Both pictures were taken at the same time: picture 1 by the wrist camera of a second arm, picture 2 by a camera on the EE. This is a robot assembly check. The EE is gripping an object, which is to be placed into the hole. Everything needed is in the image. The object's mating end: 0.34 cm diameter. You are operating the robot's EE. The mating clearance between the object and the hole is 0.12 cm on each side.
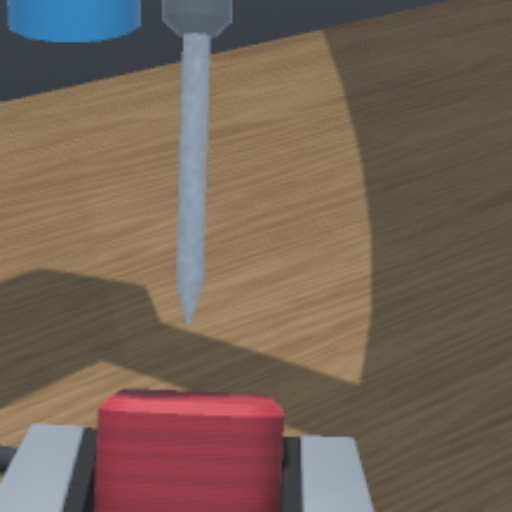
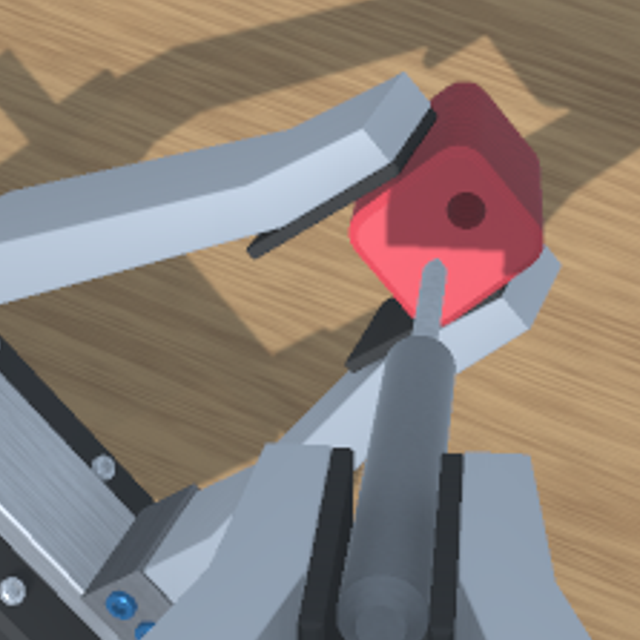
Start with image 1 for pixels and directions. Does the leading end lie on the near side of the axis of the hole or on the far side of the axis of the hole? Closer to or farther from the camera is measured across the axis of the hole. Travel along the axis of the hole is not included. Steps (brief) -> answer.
Image 1: leading end at [188, 323], hole at [180, 393]
Image 2: leading end at [436, 259], hole at [466, 210]
Let g be the gap along the axis, d the offset away from image 1's camera, and s the offset to the right in image 1
s ≈ 0.6 mm
In image 1 it looks 8.6 mm out along the axis: 1.0 g + 0.06 d = 8.6
In image 2 it looks -3.7 mm across the axis (right is positive): 0.72 d + 0.69 s = -3.7
Solving: g = 8.9 mm, d = -5.7 mm
=> near side
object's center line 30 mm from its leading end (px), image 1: [195, 81]
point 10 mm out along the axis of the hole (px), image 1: [184, 314]
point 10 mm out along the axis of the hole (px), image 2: [464, 234]
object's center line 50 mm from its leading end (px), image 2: [413, 411]
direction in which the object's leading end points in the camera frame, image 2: [0.02, -0.32, 0.95]
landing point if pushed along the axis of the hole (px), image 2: [439, 237]
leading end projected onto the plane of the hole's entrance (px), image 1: [185, 396]

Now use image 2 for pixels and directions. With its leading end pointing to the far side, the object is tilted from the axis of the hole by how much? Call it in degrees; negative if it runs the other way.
0

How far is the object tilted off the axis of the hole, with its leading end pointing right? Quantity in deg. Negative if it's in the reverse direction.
1
